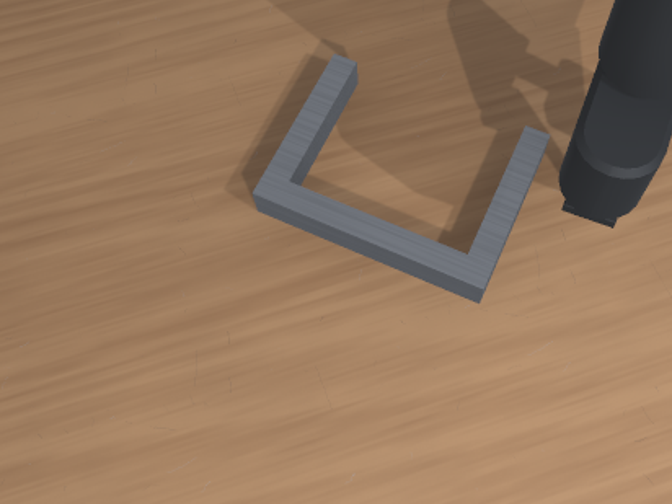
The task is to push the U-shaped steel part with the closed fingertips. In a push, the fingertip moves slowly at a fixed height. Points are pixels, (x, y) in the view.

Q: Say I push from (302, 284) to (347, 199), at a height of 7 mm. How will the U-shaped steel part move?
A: It slides, and turns clockwise by about 10° (seen from above).

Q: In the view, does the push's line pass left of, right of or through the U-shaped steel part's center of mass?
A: Left of it

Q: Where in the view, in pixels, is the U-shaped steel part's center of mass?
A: (392, 194)

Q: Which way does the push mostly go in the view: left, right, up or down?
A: up
